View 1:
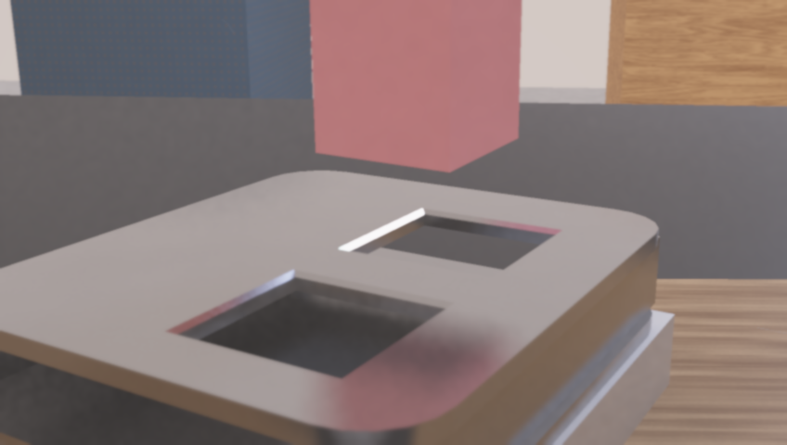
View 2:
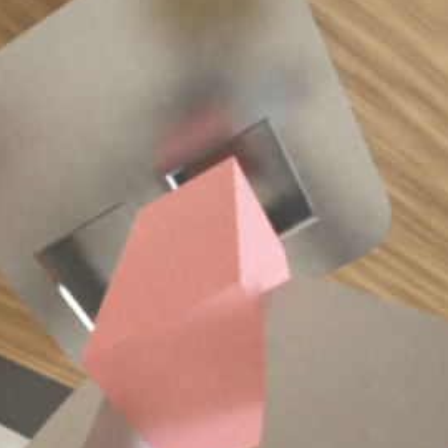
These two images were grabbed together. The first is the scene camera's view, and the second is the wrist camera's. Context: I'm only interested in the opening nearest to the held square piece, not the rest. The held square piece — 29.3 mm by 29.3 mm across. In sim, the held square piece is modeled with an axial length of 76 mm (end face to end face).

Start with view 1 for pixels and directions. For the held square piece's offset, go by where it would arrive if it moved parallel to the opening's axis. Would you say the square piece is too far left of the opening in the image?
Yes
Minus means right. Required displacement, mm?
-7.1 mm
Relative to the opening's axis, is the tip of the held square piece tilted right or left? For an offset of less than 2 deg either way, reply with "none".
none
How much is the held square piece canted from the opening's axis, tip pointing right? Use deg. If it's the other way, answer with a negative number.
0
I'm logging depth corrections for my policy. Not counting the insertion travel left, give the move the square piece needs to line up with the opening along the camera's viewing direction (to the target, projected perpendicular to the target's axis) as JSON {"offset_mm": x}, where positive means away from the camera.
{"offset_mm": 7.6}
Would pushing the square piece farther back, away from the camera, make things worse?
No
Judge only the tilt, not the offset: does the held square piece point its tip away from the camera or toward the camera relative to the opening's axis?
away
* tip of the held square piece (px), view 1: [419, 145]
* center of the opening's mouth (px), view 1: [453, 239]
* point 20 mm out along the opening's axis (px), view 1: [454, 146]
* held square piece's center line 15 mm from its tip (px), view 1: [419, 69]
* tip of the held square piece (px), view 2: [212, 229]
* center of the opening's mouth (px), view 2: [244, 198]
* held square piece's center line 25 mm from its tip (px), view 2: [210, 266]
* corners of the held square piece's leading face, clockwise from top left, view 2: [138, 209], [233, 156], [283, 249], [194, 294]
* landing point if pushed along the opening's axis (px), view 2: [212, 206]
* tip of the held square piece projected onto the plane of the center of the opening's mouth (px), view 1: [419, 250]
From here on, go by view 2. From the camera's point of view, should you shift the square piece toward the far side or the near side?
The near side
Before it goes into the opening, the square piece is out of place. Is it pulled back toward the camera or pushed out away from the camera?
Pushed out
